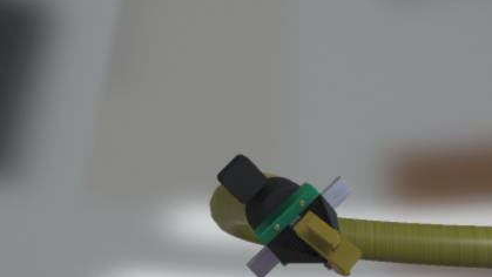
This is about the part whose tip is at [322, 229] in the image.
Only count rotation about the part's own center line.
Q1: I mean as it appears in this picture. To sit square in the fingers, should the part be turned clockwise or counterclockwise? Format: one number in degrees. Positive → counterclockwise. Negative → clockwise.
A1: -6
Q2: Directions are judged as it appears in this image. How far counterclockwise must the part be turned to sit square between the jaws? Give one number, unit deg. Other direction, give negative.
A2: -6
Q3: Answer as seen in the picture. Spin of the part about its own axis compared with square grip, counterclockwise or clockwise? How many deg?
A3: counterclockwise, 6°
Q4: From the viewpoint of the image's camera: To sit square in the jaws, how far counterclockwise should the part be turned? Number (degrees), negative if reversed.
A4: -6
